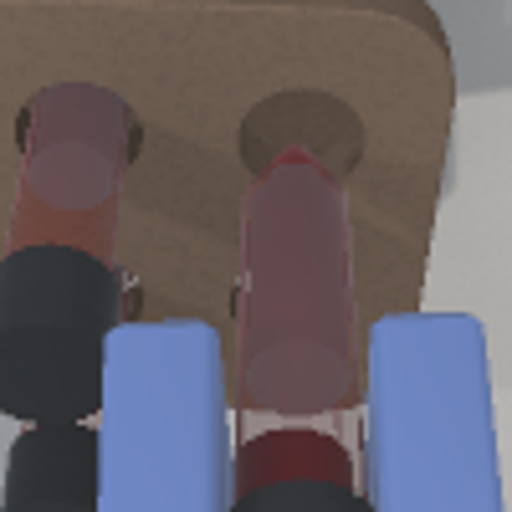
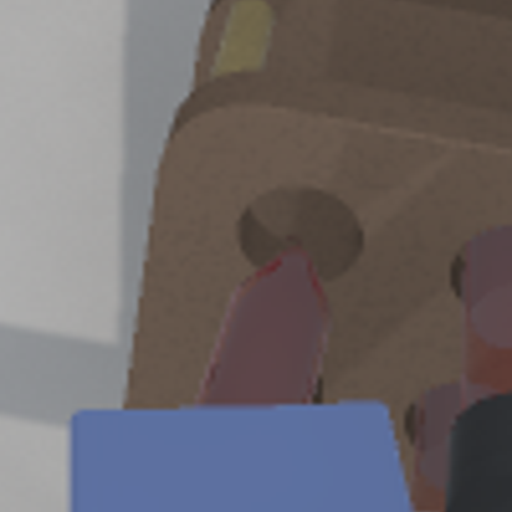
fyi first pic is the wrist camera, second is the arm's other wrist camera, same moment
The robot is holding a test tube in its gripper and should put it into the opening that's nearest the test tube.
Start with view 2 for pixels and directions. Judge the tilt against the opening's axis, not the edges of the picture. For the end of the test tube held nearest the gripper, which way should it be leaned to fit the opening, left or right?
right
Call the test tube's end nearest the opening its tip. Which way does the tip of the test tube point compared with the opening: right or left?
Right
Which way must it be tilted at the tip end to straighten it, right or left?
left
